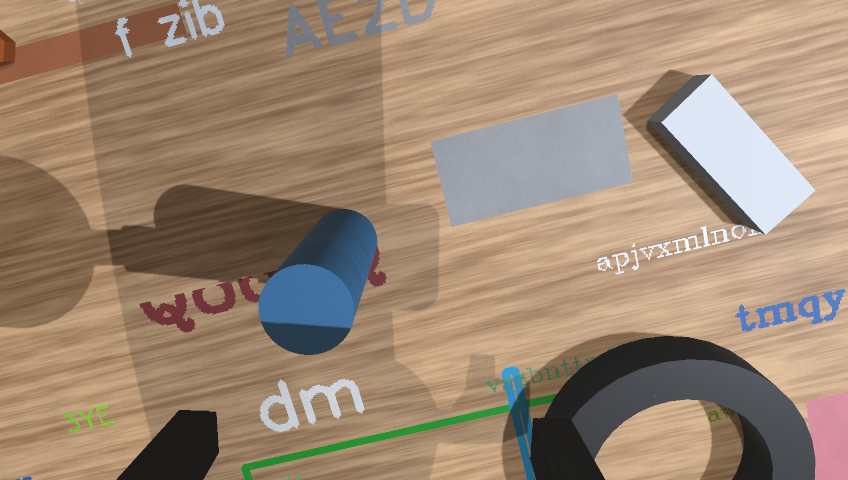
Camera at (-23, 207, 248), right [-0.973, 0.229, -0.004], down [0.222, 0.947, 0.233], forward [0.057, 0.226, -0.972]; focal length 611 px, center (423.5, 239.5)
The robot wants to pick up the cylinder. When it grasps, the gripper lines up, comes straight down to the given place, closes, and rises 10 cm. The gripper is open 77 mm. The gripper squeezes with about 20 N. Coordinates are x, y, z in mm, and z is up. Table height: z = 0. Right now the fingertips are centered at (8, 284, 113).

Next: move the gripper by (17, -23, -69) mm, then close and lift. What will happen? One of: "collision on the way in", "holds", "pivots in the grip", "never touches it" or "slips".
holds
